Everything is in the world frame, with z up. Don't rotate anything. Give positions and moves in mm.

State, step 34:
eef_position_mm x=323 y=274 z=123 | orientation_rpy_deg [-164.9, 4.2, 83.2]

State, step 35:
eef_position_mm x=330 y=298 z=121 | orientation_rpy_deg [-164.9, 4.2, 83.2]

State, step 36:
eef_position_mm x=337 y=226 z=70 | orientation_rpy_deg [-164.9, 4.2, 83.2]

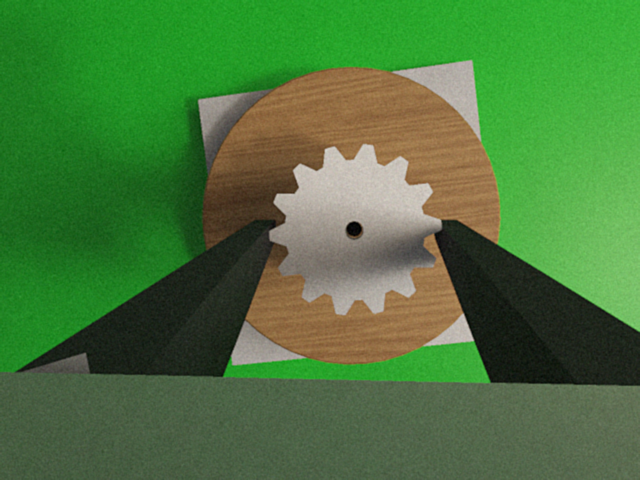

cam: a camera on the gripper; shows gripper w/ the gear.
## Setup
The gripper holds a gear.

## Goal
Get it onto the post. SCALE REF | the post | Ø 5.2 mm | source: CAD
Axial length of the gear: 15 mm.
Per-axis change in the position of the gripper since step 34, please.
x=14 y=-48 z=-53
